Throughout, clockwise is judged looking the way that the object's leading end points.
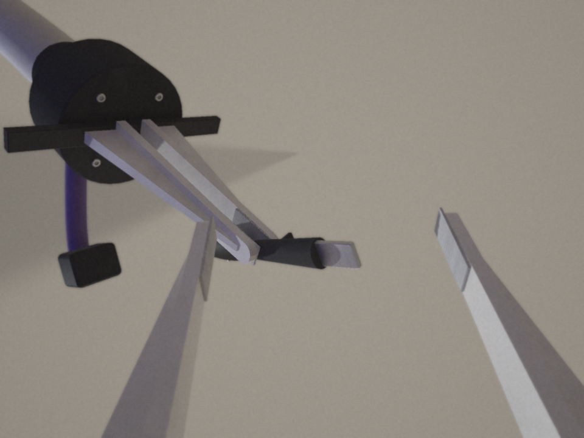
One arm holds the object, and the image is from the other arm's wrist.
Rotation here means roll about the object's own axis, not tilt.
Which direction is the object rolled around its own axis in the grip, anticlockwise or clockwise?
Clockwise
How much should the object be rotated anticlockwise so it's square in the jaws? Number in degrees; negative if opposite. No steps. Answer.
+17
